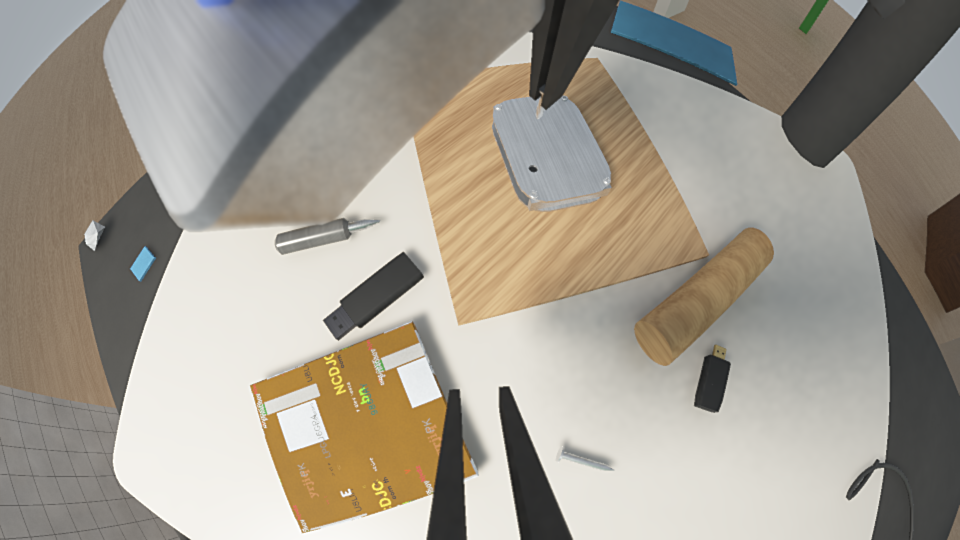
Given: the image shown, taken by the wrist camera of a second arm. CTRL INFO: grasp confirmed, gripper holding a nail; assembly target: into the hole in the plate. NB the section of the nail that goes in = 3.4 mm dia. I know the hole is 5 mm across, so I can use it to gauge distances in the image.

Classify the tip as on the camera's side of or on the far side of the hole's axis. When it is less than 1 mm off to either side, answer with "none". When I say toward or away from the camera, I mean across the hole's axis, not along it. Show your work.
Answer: Tip at [537, 119], hole at [533, 168]
Gap along the axis ≈ 33.6 mm
Pushed straight in, it lands at [528, 162]
Its miss has a component of 4.5 px away from the camera
Scale that way ≈ 1.51 px/mm
Offset = 4.5 / 1.51 = 3.0 mm
Final answer: far side
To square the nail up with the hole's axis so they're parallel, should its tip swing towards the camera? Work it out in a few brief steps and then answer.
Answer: Tip at [537, 119]
10 mm back along its center line: [540, 108]
If it were straight, that would be at [540, 103]
The difference has a component of 4.1 px towards the camera
At about 1.55 px/mm, that's 4.1 / 1.55 = 2.6 mm
Its top leans asin(2.6 / 10) = 15° that way, so its tip points away from the camera
Final answer: yes
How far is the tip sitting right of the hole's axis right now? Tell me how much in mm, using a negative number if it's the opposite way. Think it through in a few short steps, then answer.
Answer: Tip at [537, 119], hole at [533, 168]
Gap along the axis ≈ 33.6 mm
Pushed straight in, it lands at [528, 162]
Its miss has a component of 6.0 px left
Scale that way ≈ 1.92 px/mm
Offset = 6.0 / 1.92 = 3.1 mm
Final answer: -3.1
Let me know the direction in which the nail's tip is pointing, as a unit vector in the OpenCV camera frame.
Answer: [-0.01, 0.09, 1.00]
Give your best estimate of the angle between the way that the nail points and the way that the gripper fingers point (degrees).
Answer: 0
